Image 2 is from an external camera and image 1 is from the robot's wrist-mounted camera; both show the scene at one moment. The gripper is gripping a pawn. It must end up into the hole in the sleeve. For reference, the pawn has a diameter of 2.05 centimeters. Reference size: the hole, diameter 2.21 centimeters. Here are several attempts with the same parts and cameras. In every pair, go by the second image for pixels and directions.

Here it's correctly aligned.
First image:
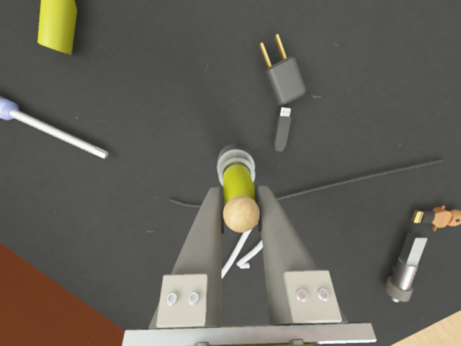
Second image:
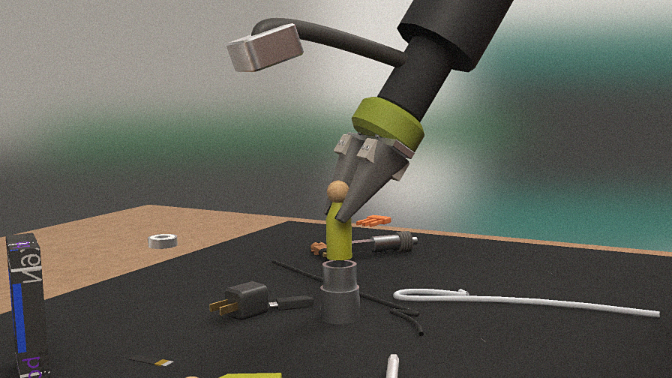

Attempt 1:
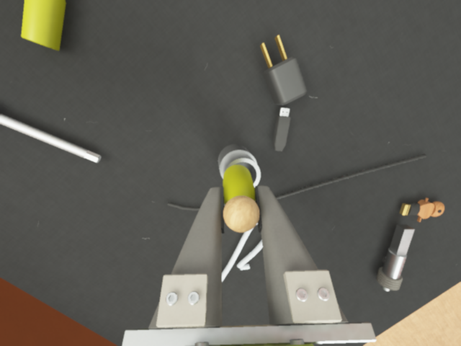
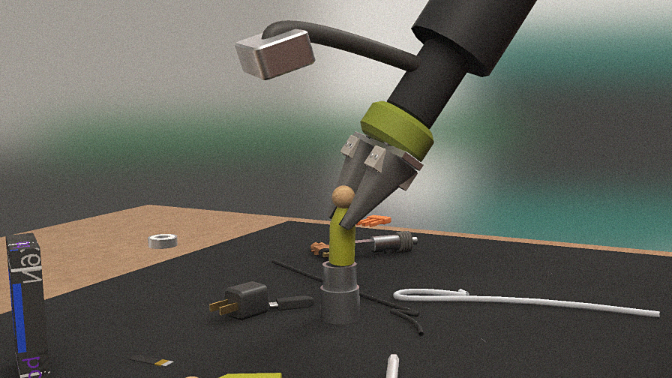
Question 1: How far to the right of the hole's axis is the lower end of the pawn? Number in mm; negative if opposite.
2
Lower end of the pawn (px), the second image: [341, 262]
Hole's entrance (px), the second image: [339, 263]

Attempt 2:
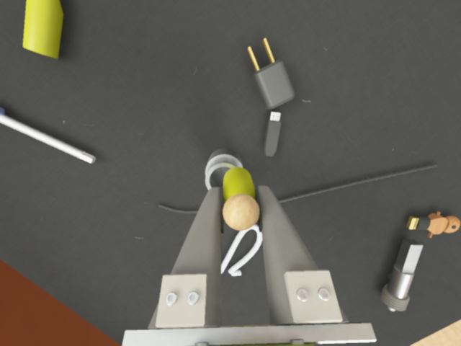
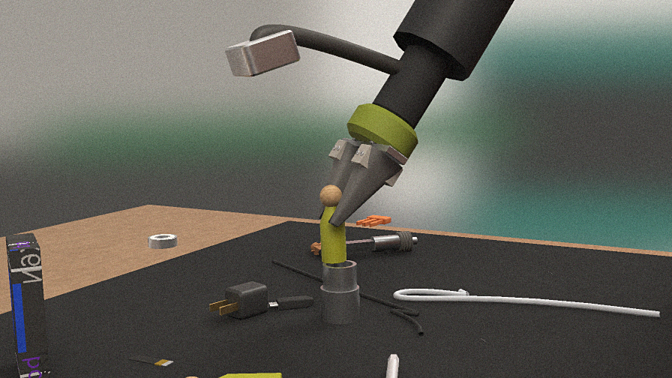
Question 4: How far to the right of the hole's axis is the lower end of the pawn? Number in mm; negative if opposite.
-4
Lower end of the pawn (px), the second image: [334, 260]
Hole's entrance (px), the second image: [339, 263]

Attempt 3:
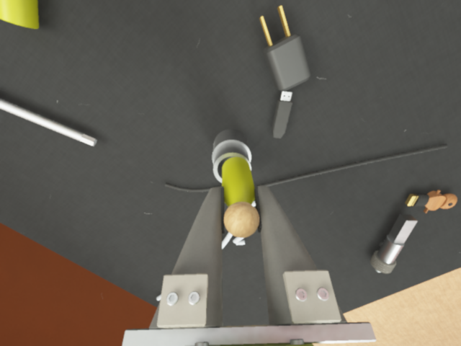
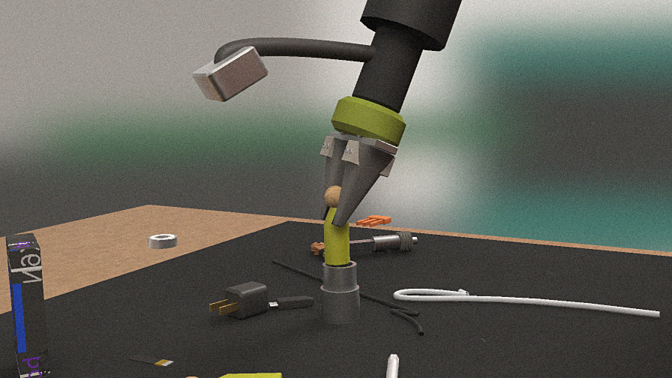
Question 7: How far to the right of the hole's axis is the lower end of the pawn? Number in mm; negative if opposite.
-2
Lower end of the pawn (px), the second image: [337, 262]
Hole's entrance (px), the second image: [339, 263]

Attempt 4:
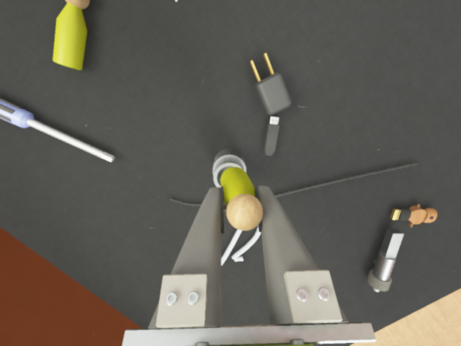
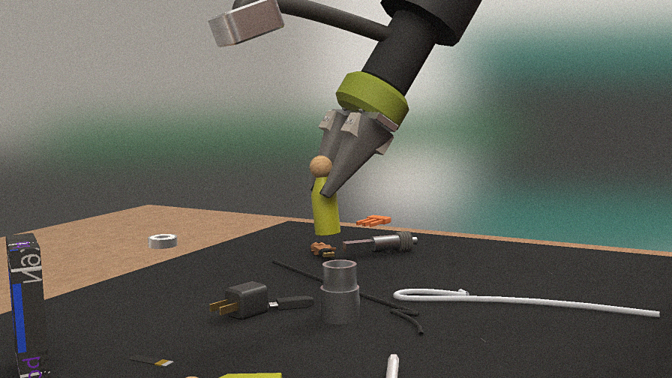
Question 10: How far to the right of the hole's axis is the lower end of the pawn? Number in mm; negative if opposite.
-9
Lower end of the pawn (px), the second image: [327, 233]
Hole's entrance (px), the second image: [339, 263]

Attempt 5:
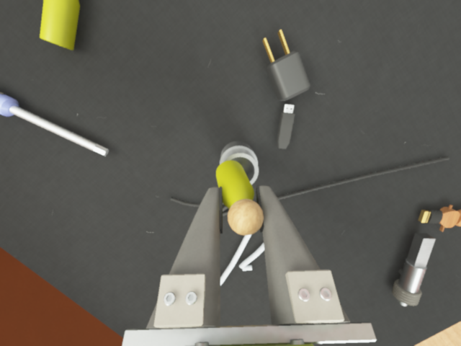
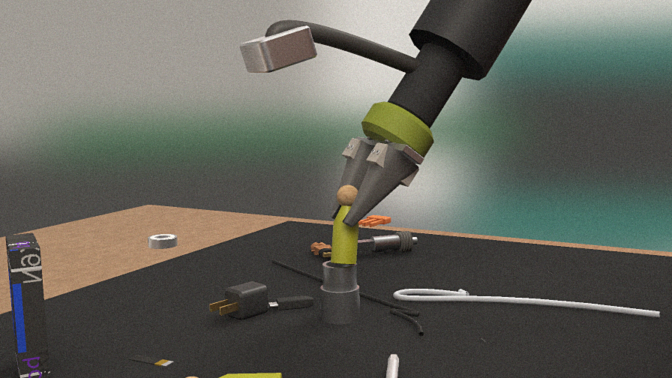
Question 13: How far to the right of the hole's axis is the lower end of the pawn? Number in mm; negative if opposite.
3
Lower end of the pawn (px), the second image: [343, 263]
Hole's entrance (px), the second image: [339, 263]
